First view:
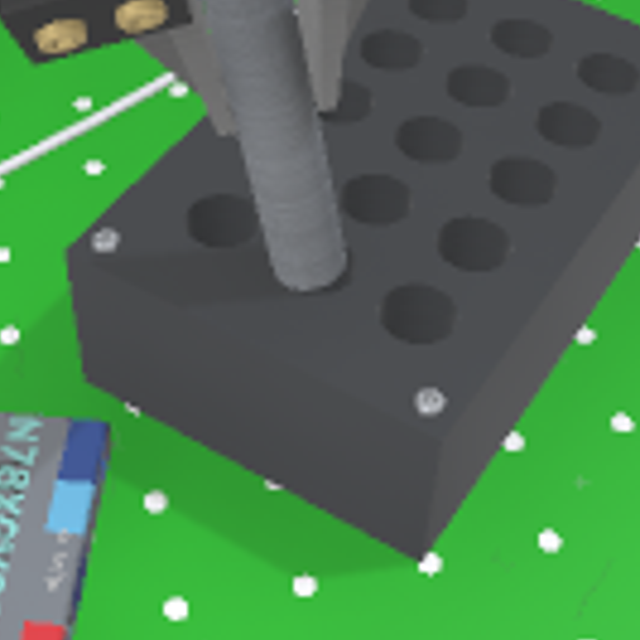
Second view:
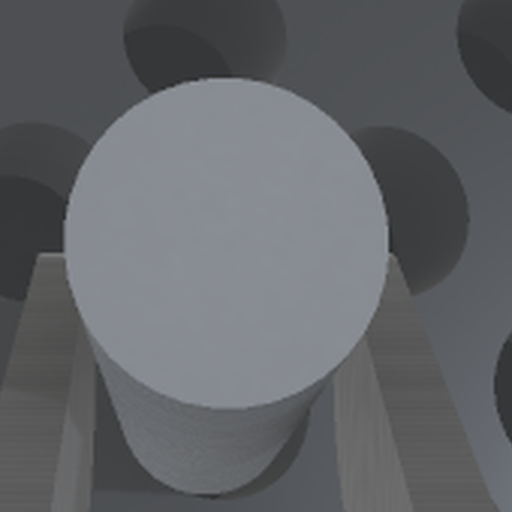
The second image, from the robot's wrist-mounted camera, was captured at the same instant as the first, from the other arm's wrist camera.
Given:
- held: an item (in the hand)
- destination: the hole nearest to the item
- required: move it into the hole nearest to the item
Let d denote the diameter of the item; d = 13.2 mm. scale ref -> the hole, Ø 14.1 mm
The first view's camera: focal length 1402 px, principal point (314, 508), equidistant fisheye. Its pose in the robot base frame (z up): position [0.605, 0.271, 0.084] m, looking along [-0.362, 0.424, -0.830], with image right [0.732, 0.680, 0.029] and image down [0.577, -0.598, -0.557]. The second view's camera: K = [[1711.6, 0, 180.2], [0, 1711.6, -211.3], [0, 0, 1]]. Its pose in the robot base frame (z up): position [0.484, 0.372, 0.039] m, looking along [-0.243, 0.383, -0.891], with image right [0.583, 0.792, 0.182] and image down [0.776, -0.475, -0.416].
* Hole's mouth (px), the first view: (317, 265)
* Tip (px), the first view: (309, 261)
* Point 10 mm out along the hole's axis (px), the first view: (319, 225)
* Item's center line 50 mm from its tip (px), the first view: (259, 45)
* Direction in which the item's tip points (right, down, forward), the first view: [0.15, 0.52, 0.84]
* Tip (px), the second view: (205, 401)
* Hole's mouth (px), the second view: (221, 401)
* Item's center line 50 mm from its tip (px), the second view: (217, 302)
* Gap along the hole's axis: 1 mm
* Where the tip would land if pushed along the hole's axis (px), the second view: (201, 403)
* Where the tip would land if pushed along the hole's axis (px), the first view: (309, 266)

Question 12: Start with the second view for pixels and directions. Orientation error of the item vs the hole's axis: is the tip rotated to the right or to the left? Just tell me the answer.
Right

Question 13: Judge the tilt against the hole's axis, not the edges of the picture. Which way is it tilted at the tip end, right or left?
right

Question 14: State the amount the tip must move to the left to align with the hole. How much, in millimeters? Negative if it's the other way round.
-2

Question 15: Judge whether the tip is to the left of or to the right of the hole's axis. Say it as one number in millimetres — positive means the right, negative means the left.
-2

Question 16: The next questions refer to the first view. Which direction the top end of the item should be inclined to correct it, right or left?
It should be inclined to the right.
